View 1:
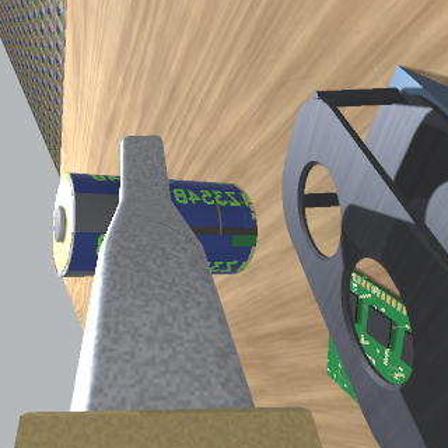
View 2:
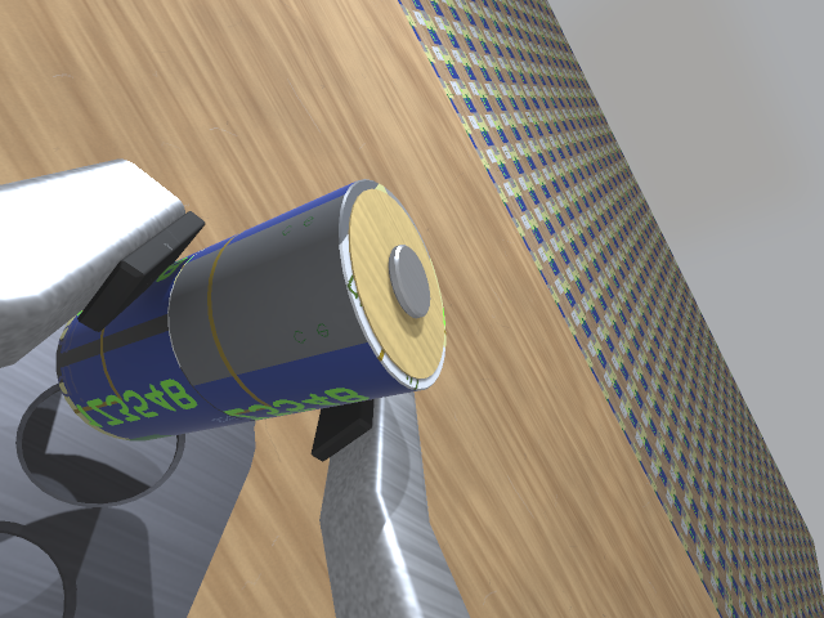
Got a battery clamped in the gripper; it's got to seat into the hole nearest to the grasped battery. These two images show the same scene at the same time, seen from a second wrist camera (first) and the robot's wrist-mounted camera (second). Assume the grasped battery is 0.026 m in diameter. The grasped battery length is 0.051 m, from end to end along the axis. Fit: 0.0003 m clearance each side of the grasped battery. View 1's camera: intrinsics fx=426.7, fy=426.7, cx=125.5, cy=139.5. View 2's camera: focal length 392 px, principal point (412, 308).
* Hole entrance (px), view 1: (316, 209)
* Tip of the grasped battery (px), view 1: (230, 227)
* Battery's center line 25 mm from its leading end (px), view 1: (152, 225)
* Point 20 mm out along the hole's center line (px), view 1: (247, 212)
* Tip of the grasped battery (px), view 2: (148, 361)
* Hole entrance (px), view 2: (112, 433)
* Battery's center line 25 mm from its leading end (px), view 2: (255, 328)
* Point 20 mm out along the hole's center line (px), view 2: (162, 382)
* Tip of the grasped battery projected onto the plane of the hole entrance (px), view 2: (86, 429)
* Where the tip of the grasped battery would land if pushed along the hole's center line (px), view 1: (315, 224)
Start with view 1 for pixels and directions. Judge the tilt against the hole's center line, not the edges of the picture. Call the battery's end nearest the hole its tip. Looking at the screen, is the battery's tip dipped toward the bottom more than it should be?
Yes
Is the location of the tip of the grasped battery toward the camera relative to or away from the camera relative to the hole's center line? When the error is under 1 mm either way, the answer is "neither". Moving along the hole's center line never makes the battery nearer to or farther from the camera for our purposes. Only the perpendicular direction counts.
Away
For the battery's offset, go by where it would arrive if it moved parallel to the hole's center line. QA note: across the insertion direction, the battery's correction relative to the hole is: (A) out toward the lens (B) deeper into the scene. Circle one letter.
A
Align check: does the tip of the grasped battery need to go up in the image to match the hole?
Yes
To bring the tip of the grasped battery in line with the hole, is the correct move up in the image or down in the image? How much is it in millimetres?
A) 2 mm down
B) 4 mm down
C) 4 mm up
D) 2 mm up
C
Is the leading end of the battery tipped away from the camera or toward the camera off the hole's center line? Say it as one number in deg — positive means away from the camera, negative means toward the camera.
21
